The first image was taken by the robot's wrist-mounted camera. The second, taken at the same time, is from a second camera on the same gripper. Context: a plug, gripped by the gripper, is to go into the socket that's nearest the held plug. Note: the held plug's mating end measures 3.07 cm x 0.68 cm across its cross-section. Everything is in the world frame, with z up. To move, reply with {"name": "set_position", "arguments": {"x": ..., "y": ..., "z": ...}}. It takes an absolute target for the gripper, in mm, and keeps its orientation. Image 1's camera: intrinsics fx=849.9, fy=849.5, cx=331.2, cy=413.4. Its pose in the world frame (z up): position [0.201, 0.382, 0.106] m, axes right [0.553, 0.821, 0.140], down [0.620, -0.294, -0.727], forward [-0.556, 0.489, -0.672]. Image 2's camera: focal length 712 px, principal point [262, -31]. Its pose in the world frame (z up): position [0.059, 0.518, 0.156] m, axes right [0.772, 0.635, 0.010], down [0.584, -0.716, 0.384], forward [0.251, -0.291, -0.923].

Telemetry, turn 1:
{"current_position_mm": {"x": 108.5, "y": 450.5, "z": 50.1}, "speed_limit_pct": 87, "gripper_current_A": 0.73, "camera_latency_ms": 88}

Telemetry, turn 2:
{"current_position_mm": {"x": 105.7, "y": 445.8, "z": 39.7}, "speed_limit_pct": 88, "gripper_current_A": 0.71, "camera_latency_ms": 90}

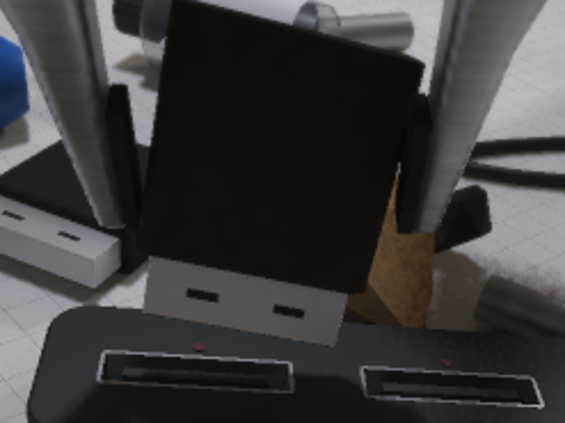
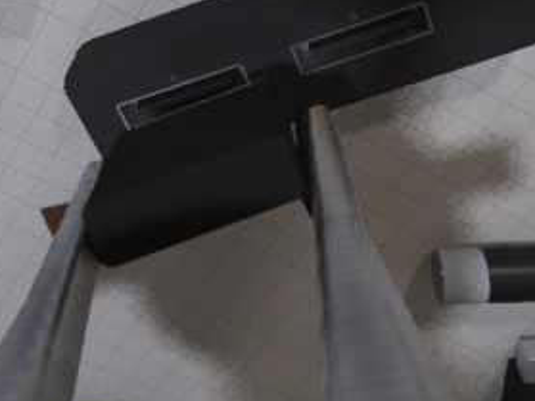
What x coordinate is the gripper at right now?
105.7

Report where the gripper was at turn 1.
{"x": 108.5, "y": 450.5, "z": 50.1}

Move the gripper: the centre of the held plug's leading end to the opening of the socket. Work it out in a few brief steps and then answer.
Now at {"x": 105.7, "y": 445.8, "z": 39.7}
Move by {"x": -2.9, "y": -5.7, "z": -10.6}
x: 105.7 - 2.9 = 102.8
y: 445.8 - 5.7 = 440.1
z: 39.7 - 10.6 = 29.1
Answer: {"name": "set_position", "arguments": {"x": 102.8, "y": 440.1, "z": 29.1}}

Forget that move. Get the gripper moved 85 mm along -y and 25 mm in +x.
{"name": "set_position", "arguments": {"x": 130.7, "y": 360.8, "z": 39.7}}
